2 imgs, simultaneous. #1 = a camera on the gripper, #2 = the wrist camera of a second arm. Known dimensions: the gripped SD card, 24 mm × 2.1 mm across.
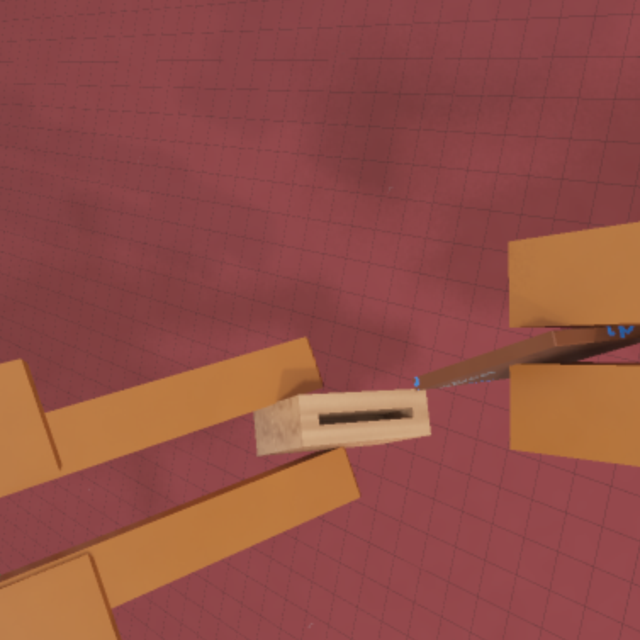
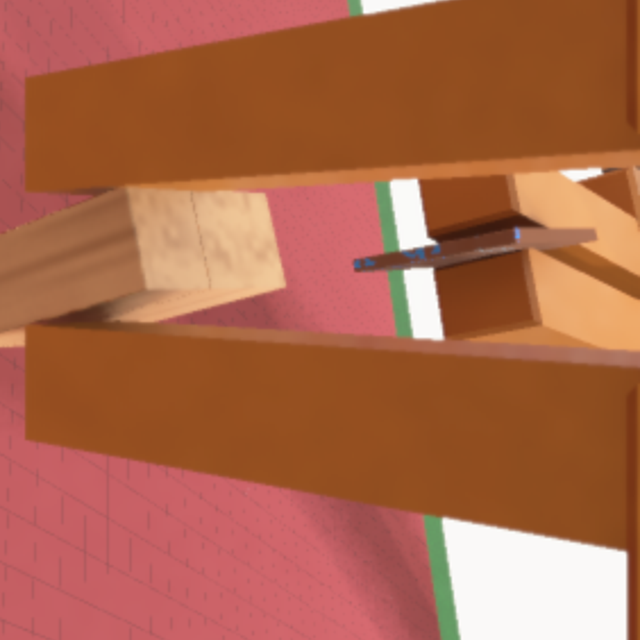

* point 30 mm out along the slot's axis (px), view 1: [446, 396]
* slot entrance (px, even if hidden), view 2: [162, 274]
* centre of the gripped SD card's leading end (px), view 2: [429, 251]
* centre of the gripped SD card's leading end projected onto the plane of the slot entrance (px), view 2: [223, 248]
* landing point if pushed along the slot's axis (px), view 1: [329, 414]
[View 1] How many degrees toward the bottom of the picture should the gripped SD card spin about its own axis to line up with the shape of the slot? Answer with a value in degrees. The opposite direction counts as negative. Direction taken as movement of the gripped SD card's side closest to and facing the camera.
-4
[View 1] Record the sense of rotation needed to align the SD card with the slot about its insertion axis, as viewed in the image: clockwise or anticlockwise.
clockwise
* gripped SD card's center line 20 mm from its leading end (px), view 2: [486, 249]
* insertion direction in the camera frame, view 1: [-0.57, 0.19, 0.80]
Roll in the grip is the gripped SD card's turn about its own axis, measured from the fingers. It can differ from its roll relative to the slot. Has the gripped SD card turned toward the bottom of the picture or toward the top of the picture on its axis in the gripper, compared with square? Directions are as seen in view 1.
down
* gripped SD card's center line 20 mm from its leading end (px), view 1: [554, 351]
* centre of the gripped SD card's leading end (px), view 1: [471, 377]
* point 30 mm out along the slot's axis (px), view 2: [297, 273]
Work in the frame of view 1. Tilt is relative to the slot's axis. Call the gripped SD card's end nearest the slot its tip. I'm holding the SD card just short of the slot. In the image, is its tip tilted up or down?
Down
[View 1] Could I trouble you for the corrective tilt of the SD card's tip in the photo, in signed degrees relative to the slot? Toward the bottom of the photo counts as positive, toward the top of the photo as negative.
-2°
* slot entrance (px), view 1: [367, 415]
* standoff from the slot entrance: 50.4 mm
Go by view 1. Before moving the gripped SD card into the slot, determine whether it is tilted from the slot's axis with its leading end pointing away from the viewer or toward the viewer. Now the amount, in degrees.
toward, 1°
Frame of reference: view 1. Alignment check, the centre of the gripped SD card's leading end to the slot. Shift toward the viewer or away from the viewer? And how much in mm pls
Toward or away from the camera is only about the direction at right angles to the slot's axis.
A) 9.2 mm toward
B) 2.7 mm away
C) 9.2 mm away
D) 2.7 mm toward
C
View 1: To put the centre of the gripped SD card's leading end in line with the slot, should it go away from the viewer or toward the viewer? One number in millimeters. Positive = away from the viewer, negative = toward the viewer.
9.2
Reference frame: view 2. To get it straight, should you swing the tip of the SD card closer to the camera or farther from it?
farther
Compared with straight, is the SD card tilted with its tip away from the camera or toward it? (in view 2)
It's tilted with its tip toward the camera.
